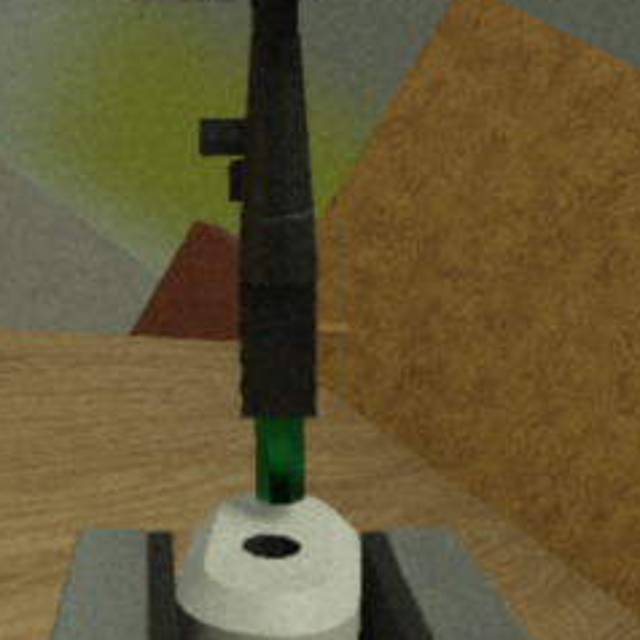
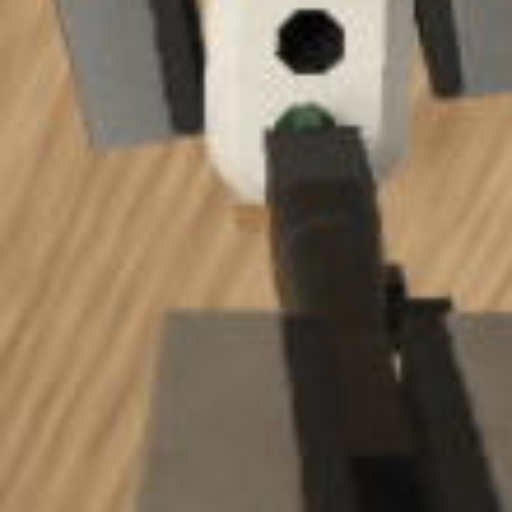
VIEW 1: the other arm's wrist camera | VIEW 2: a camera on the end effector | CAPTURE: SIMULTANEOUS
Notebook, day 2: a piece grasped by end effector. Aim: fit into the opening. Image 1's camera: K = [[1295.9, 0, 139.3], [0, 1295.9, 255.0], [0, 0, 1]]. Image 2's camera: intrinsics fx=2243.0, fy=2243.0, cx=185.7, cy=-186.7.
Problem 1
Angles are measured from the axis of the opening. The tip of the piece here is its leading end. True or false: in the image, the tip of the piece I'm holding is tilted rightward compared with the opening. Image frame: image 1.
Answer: True

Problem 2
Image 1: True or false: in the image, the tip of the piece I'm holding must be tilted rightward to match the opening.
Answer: False

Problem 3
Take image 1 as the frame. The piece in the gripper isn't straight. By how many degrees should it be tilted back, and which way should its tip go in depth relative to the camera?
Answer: 2°, tip toward the camera

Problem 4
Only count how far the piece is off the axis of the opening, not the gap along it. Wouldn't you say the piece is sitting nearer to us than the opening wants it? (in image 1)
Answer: No

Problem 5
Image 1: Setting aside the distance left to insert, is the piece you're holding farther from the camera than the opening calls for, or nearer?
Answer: Farther

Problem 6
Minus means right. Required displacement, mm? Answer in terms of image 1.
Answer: 0.6 mm
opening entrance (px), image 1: [271, 546]
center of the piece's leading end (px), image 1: [280, 495]
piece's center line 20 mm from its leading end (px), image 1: [278, 264]
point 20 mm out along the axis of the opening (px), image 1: [277, 303]
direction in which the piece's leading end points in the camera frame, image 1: [0.04, 0.97, 0.24]
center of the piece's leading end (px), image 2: [304, 131]
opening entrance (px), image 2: [310, 42]
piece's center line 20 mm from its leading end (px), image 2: [327, 250]
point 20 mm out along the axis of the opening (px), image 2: [322, 159]
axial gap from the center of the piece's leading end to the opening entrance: 2.1 mm
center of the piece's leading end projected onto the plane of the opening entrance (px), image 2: [303, 119]
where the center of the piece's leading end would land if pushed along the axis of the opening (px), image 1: [279, 518]

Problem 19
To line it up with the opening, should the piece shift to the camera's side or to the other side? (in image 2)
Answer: the camera's side

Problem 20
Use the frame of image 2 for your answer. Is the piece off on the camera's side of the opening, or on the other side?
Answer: the other side

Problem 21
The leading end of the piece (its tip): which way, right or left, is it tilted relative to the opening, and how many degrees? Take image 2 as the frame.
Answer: Left, 2°

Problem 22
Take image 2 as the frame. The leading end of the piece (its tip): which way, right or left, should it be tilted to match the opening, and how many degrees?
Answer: Right, 2°

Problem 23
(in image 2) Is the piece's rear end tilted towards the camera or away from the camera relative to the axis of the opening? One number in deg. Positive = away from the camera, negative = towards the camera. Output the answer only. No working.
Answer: -2
